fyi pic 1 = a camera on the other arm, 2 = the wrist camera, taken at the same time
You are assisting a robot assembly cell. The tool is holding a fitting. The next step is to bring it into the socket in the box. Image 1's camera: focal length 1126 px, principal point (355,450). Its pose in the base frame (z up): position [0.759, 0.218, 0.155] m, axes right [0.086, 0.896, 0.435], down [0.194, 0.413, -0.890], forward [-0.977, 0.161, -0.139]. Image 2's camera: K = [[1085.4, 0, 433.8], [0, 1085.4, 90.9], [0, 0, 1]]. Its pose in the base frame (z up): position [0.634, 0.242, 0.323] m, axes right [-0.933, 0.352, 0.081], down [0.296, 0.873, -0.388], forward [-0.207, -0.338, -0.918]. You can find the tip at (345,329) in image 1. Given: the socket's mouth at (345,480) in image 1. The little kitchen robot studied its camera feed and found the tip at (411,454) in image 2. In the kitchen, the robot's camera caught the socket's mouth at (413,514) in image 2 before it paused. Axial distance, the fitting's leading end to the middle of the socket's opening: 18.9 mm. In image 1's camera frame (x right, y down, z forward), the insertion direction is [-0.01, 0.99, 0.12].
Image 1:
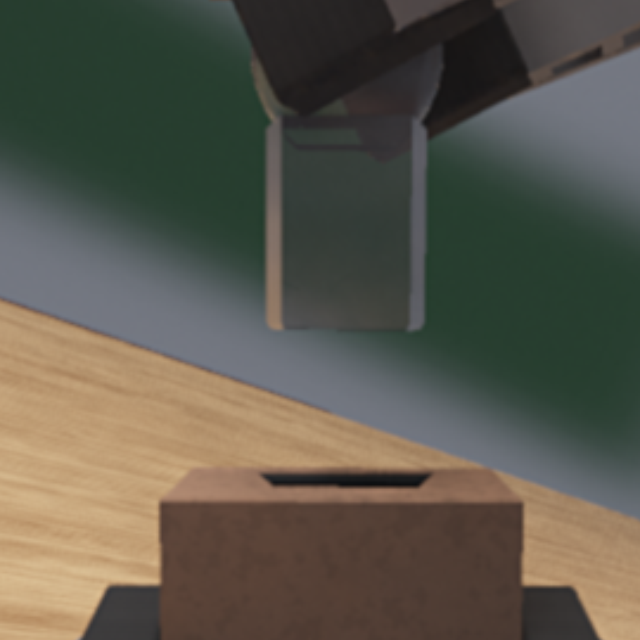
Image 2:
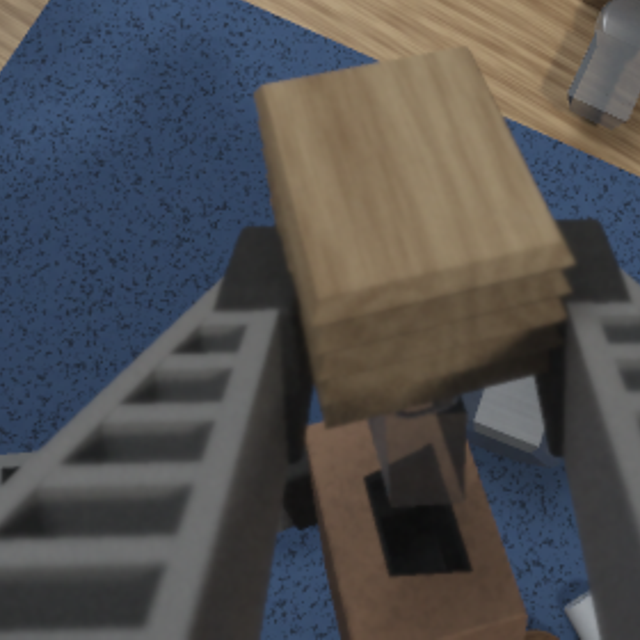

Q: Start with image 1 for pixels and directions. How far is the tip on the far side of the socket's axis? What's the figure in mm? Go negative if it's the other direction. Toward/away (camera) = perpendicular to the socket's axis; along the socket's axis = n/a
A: 0.0
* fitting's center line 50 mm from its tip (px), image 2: (403,241)
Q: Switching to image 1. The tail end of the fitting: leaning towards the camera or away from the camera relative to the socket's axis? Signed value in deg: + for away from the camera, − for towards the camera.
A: 0
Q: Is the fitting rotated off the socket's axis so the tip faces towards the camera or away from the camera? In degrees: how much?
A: 0°
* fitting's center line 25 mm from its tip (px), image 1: (346,122)
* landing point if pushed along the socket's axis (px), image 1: (344,479)
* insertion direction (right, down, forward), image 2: [0.00, 0.74, 0.67]
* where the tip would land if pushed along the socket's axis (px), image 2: (413,513)
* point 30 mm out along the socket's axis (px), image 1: (347,238)
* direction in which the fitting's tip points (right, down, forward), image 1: [-0.01, 0.99, 0.12]
